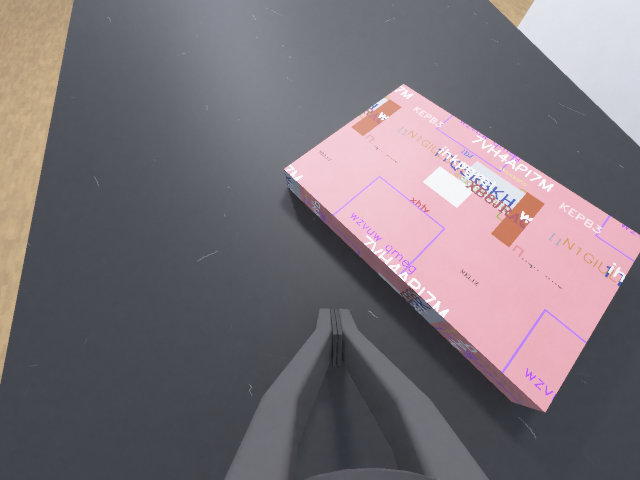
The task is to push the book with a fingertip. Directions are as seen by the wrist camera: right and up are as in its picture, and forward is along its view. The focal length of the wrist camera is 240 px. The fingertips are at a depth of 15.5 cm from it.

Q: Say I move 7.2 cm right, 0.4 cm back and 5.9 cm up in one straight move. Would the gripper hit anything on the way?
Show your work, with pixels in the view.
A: Path of the gripper's tip: (333, 322) to (448, 231)
Height above the table: 0.5 cm to 3.1 cm
After 3.7 cm, a finger hits the book at (394, 273).
Answer: Yes.

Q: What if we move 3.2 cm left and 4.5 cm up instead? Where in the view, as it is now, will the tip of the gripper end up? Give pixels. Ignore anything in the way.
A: (284, 252)
